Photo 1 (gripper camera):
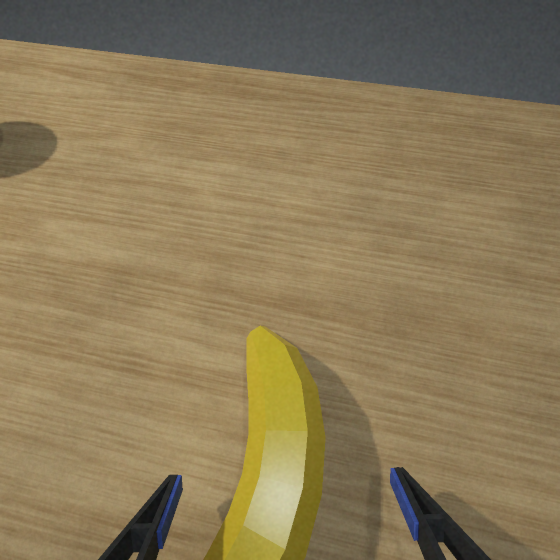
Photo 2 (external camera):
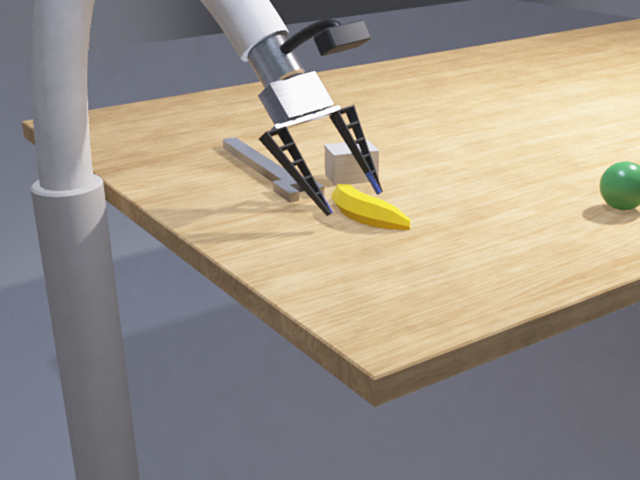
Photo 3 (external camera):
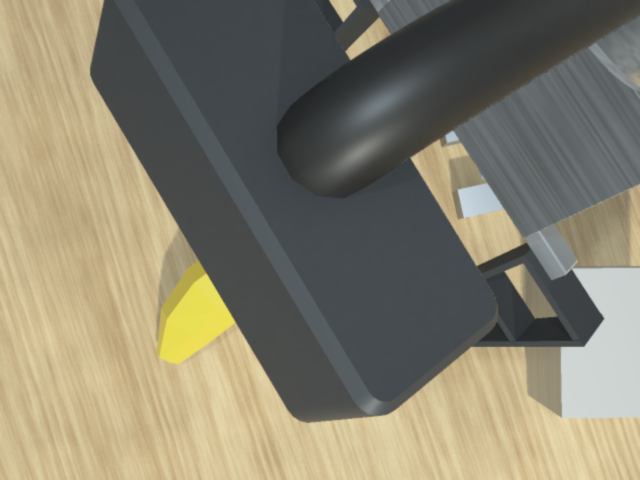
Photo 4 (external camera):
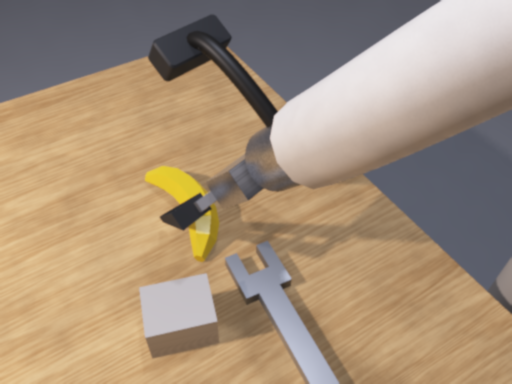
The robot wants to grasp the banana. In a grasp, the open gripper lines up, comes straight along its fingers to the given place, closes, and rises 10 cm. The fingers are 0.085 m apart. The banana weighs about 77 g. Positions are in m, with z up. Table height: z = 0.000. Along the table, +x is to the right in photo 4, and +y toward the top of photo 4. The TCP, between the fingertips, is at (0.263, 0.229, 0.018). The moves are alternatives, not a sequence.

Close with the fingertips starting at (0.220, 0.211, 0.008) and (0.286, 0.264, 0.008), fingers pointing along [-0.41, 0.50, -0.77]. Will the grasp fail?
No

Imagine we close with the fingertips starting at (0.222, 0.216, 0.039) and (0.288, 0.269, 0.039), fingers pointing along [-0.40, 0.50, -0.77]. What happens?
The fingers miss it, and close on air.

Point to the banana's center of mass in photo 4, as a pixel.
(189, 202)

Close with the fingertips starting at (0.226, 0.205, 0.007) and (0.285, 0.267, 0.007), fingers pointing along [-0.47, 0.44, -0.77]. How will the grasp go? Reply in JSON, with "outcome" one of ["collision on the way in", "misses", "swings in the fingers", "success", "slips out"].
{"outcome": "success"}

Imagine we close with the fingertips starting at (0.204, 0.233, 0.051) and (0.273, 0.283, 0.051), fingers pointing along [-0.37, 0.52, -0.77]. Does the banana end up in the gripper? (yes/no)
no

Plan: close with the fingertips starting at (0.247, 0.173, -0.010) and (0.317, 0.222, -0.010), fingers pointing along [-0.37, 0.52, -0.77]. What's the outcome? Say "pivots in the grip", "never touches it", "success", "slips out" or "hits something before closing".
hits something before closing

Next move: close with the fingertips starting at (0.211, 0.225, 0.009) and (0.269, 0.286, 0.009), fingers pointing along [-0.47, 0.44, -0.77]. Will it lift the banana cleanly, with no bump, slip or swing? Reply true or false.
true

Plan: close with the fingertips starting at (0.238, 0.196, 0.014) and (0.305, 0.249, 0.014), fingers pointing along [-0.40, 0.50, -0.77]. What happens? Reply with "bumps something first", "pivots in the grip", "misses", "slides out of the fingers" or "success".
success

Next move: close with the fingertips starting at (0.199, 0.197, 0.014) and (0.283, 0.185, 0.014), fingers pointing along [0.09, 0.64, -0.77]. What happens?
A finger hits the banana on the way in.

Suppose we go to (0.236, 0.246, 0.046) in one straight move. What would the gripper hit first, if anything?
Nothing
